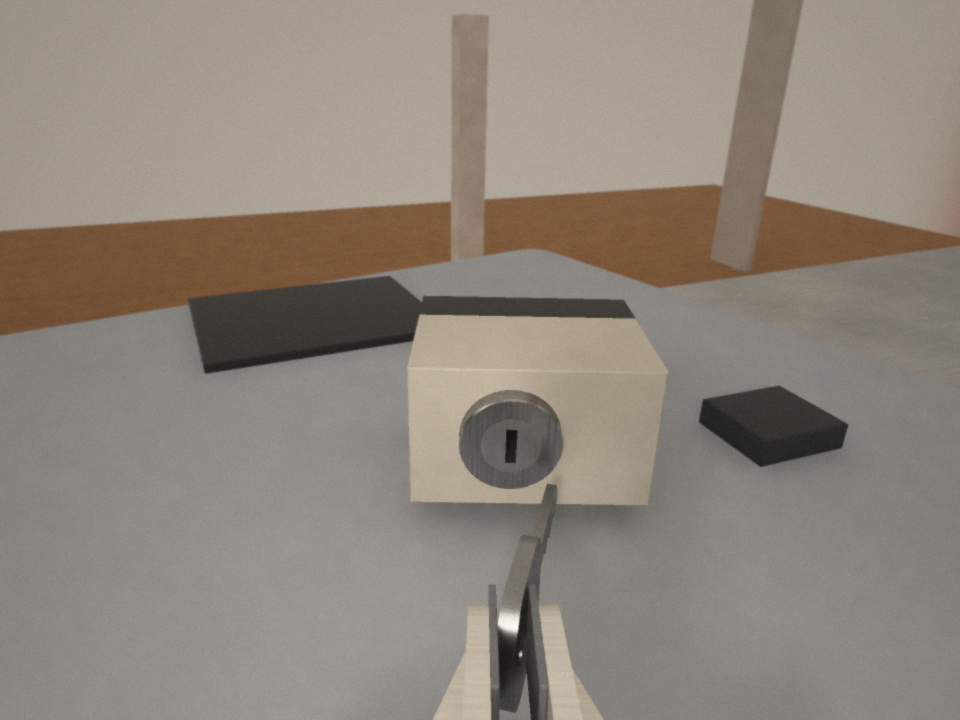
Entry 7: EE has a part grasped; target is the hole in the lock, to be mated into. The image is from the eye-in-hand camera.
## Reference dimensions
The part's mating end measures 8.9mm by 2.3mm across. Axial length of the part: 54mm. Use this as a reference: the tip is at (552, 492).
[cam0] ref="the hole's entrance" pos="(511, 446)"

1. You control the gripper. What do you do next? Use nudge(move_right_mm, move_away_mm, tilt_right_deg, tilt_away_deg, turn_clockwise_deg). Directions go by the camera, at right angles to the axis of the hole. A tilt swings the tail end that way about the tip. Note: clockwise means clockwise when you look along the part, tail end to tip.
nudge(-8.4, -9.6, 14, 3, 1)
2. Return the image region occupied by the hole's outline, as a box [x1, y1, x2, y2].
[504, 429, 517, 462]
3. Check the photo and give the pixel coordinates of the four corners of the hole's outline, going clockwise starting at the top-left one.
(506, 429), (517, 429), (516, 462), (504, 462)
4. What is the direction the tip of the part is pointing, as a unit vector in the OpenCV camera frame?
[0.25, -0.38, 0.89]
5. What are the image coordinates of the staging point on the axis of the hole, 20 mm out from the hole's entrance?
(515, 495)
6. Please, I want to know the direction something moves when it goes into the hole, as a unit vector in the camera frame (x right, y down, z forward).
[0.00, -0.41, 0.91]
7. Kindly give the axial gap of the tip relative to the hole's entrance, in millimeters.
7
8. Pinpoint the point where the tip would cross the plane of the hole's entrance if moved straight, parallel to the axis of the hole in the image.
(549, 475)
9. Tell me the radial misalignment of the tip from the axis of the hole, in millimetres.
13
